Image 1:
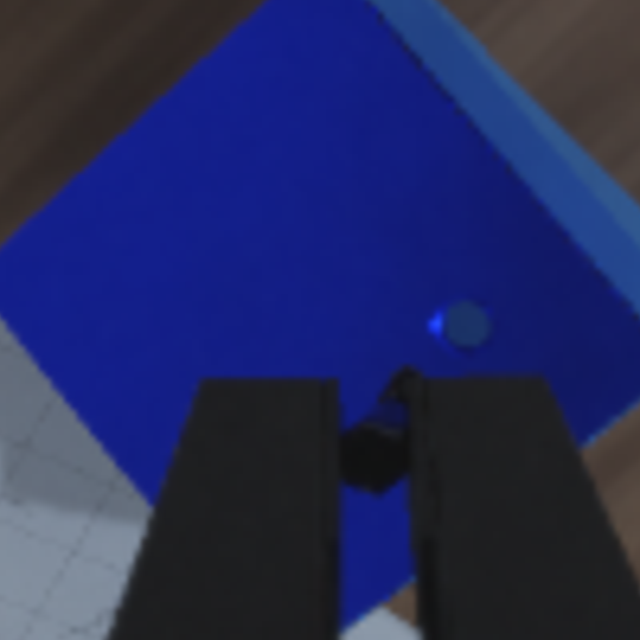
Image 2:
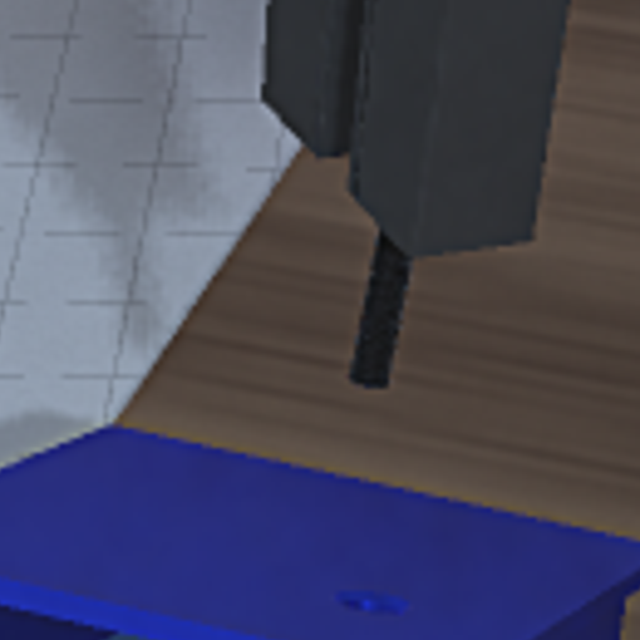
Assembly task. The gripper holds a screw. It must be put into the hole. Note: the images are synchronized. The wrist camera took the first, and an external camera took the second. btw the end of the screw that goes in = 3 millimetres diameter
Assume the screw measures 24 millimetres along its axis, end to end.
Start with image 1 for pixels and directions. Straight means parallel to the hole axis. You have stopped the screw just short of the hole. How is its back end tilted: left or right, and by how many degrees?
Right, 7°
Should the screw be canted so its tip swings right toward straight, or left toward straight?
Right
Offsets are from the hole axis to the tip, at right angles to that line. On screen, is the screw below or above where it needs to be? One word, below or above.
below
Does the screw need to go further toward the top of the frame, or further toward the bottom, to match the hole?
Further toward the top
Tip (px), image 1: (408,382)
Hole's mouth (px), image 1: (464,327)
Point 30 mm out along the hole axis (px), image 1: (386,402)
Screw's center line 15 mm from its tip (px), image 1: (387,427)
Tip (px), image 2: (368,382)
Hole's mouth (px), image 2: (372,601)
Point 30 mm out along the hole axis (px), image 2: (429,183)
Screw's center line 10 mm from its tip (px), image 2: (395,246)
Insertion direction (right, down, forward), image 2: [-0.14, 0.95, 0.26]
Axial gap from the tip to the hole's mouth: 15.5 mm
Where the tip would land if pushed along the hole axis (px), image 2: (339,595)
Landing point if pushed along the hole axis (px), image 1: (445,346)
